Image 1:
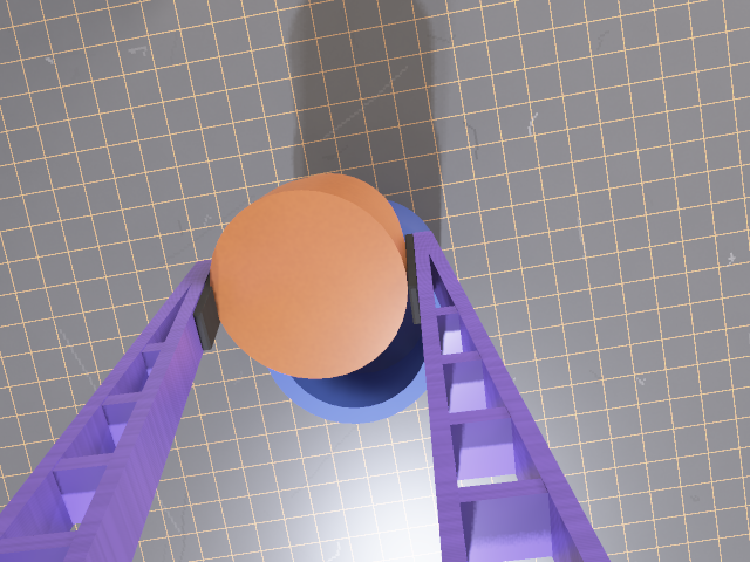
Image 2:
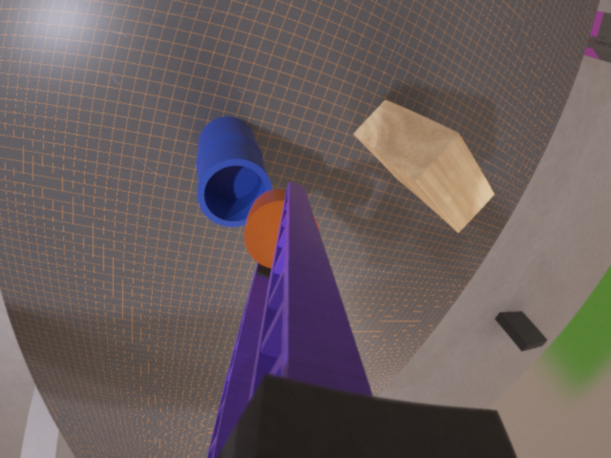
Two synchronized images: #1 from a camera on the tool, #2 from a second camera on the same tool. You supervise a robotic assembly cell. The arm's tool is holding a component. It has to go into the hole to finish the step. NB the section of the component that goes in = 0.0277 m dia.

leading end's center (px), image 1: (333, 241)
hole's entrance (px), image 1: (352, 334)
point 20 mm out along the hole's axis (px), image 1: (344, 364)
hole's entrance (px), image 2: (234, 194)
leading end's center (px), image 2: (277, 214)
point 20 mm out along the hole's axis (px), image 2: (238, 216)
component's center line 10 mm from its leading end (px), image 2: (279, 223)
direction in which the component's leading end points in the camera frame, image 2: [-0.16, -0.41, 0.90]
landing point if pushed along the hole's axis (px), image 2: (273, 204)
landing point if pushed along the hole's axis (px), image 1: (338, 234)
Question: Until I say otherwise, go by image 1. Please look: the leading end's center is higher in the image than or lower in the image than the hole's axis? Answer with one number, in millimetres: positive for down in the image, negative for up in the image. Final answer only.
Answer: -19.0
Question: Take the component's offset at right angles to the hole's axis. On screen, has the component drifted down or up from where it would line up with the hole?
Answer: Up
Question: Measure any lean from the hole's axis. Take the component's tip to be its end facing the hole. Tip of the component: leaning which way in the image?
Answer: Right
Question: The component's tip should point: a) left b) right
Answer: a
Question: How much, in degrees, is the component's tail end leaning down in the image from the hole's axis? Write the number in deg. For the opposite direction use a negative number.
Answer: 9
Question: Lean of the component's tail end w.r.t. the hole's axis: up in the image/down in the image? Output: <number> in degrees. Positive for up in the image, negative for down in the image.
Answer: -9
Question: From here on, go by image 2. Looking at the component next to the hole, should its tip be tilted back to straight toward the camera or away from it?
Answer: Its tip should be tilted back toward the camera.
